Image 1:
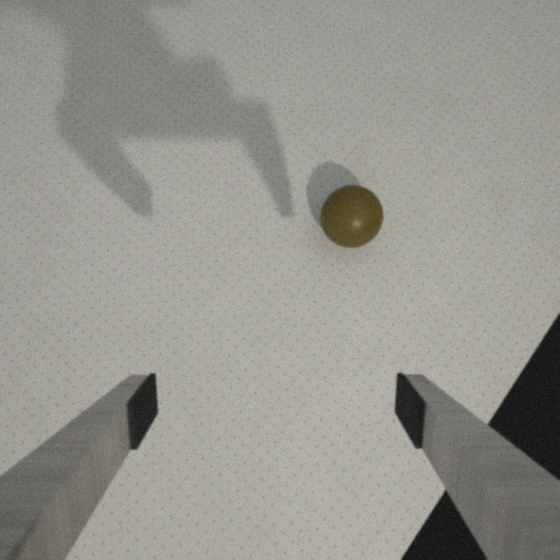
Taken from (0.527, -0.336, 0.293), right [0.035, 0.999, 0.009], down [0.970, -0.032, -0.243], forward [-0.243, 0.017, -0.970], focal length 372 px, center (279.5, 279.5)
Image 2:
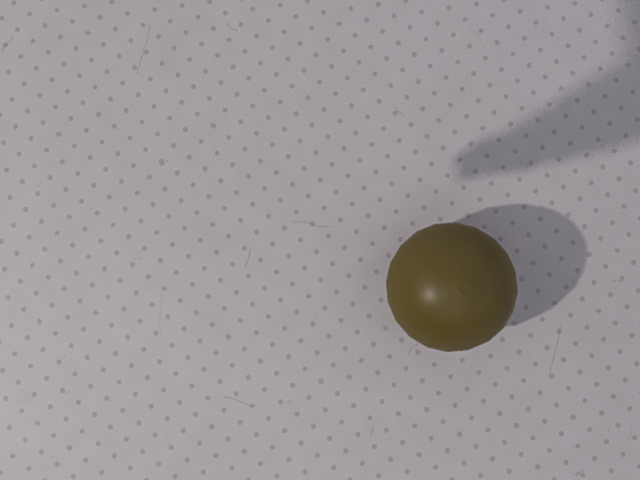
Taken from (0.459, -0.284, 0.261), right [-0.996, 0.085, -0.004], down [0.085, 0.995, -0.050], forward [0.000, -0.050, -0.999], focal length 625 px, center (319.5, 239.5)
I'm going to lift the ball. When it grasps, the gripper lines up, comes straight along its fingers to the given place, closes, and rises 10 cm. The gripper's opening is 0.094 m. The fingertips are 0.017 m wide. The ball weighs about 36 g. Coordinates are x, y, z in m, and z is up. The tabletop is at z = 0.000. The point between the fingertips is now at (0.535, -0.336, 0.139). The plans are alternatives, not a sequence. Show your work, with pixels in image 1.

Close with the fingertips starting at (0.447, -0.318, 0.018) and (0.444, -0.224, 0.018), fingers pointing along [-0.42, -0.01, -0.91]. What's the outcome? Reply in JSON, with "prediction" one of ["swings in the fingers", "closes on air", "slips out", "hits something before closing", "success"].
Open fingertips: (297, 264) and (417, 257)
Their height above the table: 0.018 m
Way in: clear.
Between the pads: nothing. They close 0.003 m to the side of it.
Answer: {"prediction": "closes on air"}

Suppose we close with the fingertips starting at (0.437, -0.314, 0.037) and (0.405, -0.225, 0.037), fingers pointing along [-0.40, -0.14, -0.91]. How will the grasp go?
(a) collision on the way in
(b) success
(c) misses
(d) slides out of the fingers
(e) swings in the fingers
Open fingertips: (302, 243) and (418, 200)
Their height above the table: 0.037 m
Way in: clear.
The fingers overlap it by 0.008 m from their tips.
They meet a corner or a slope.
That's too steep for friction to hold.
Answer: d

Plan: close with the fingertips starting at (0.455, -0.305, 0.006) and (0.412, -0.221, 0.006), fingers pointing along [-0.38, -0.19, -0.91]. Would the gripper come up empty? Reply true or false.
Open fingertips: (312, 277) and (410, 224)
Their height above the table: 0.006 m
Way in: clear.
The fingers overlap it by 0.018 m from their tips.
They only catch its edge, so the first finger pushes it aside.
Answer: true

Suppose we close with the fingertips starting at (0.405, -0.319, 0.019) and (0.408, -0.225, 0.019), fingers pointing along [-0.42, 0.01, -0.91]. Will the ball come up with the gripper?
Open fingertips: (292, 214) and (410, 214)
Their height above the table: 0.019 m
Way in: clear.
The fingers overlap it by 0.031 m from their tips.
Width at the pads: 0.048 m
Once gripped, the pads press on it head-on.
Weight: about 36 g
Center of mass: (351, 216)
The pads can hold that.
Answer: Yes

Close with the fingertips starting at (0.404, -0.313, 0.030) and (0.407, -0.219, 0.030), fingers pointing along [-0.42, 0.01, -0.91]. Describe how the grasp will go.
Open fingertips: (301, 206) and (423, 206)
Their height above the table: 0.030 m
Way in: clear.
The fingers overlap it by 0.022 m from their tips.
Width at the pads: 0.047 m
Once gripped, the pads press on it about 10° from head-on.
Weight: about 36 g
Center of mass: (351, 216)
The pads can hold that.
Answer: It's held firmly, and lifts cleanly.
